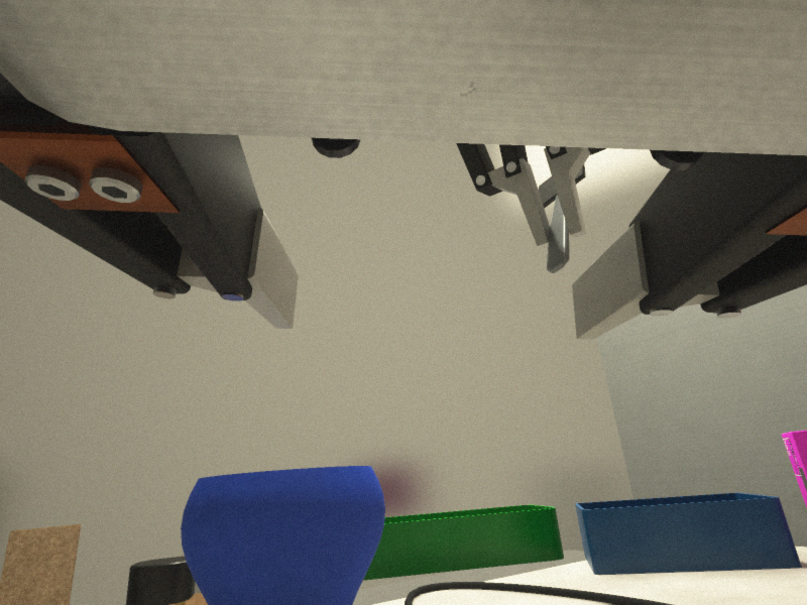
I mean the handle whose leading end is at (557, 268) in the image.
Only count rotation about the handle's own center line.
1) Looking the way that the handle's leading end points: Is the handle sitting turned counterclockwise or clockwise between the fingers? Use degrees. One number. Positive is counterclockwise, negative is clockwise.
-18
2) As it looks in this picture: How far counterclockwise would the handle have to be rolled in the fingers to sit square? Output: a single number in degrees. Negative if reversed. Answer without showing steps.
-18
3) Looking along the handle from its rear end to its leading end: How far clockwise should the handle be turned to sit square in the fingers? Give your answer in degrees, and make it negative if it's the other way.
-18
